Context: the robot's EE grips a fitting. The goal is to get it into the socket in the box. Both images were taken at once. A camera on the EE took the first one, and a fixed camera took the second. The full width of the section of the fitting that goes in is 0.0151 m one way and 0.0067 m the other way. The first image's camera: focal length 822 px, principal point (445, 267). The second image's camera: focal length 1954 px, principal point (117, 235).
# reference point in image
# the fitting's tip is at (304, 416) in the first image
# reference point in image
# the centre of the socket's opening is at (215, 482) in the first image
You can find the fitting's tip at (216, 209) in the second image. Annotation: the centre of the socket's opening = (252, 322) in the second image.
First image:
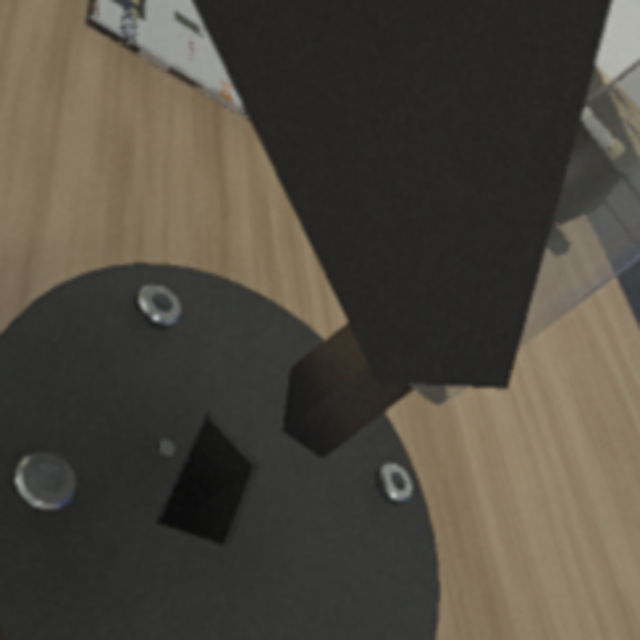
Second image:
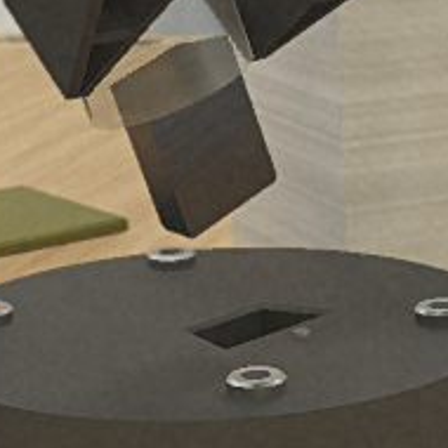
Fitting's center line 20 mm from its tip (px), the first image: (433, 316)
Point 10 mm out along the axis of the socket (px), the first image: (265, 445)
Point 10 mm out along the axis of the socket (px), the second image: (248, 239)
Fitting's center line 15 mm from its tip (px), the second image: (173, 90)
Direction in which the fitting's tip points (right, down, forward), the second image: [0.34, 0.88, 0.33]
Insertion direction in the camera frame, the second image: [0.06, 0.97, 0.24]
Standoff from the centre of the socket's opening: 14 mm
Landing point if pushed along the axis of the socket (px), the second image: (222, 327)
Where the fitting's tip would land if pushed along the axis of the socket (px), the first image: (233, 469)
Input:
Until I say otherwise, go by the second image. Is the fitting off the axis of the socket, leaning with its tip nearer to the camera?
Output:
No
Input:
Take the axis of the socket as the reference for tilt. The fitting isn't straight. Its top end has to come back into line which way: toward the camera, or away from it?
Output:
away
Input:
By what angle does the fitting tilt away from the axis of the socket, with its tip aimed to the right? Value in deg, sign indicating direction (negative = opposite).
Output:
16
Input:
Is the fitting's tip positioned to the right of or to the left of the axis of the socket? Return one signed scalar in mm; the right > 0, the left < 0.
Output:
-4
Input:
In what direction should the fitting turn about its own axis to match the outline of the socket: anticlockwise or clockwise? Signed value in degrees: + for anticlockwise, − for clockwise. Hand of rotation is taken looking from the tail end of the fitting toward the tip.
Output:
1
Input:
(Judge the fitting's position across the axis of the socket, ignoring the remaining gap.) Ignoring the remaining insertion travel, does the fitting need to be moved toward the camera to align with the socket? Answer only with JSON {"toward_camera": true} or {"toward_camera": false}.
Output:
{"toward_camera": false}
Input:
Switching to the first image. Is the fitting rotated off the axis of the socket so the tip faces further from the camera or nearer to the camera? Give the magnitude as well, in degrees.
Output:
Nearer, 17 degrees
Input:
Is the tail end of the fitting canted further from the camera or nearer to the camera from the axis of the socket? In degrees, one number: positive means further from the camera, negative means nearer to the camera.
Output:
17
